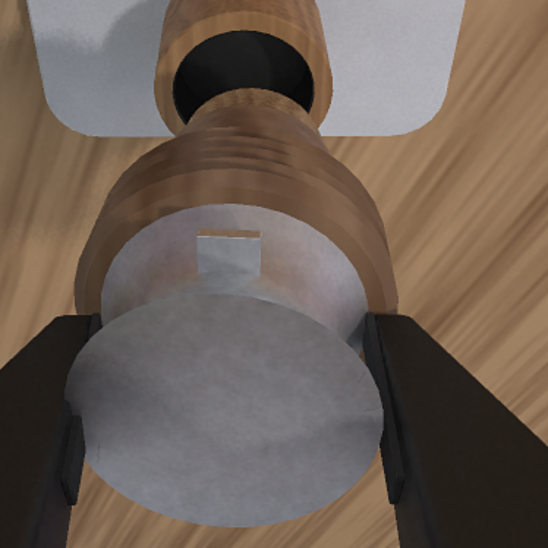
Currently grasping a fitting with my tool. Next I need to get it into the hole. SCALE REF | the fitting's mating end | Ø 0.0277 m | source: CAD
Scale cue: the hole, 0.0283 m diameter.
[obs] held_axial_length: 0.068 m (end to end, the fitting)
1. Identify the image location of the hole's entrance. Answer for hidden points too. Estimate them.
(243,93)
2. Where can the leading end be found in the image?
(252,151)
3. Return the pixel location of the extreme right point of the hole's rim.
(312,92)
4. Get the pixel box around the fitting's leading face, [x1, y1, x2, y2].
[185, 89, 319, 209]
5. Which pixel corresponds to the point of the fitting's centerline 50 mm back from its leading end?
(233,317)
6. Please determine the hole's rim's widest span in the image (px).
138 px
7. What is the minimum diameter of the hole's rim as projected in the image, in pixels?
116 px
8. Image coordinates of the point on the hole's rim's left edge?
(174,95)
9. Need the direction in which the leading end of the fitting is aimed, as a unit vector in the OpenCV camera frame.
[0.06, -0.46, 0.88]
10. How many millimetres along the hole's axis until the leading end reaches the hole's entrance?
13.2 mm
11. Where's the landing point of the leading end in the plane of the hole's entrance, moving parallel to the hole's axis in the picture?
(250,113)
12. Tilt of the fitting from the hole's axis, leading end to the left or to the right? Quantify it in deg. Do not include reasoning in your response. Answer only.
right, 3.8°
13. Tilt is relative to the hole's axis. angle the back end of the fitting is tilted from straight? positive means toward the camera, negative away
+11.1°
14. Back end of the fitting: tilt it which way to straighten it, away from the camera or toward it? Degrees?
Away from the camera, 11.1°
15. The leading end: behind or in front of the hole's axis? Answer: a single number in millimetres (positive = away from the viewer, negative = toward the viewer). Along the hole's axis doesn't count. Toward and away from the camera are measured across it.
+4.9
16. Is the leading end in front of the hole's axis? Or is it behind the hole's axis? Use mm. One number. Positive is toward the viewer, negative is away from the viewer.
-4.9
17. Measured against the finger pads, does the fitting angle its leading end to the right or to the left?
right
